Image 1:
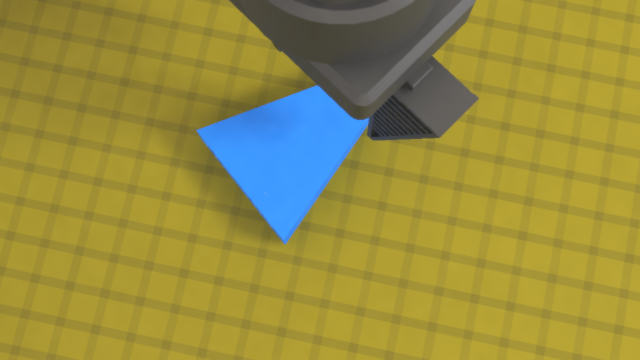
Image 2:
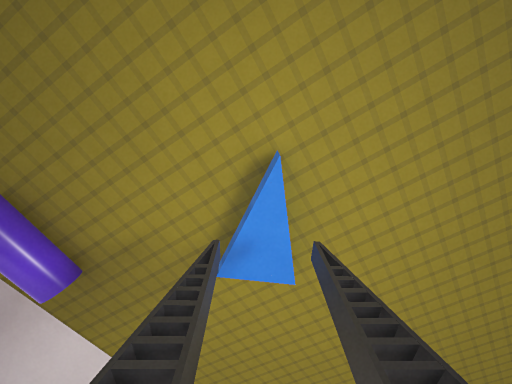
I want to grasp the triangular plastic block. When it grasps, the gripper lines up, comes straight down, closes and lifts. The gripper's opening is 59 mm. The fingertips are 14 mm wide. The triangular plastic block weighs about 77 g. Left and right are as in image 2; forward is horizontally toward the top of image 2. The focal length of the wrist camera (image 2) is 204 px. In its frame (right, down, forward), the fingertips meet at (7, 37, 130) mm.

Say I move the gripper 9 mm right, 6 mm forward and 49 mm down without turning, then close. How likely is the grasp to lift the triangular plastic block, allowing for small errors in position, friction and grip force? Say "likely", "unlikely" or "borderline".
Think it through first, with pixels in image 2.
Open fingertips: (238, 206) and (307, 207)
Their height above the table: 8 mm
Way in: clear.
The fingers overlap it by 11 mm from their tips.
Width at the pads: 33 mm
Once gripped, the pads press on it about 15° from head-on.
Weight: about 77 g
Center of mass: (262, 239), 32 mm horizontally from the middle of where it's gripped
The pads can hold that.
Answer: likely

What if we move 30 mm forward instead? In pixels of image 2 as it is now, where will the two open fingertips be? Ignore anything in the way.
(216, 207) and (317, 209)

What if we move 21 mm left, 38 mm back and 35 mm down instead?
(205, 260) and (273, 261)

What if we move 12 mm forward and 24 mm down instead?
(223, 214) and (305, 215)

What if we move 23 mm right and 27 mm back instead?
(255, 280) and (341, 281)
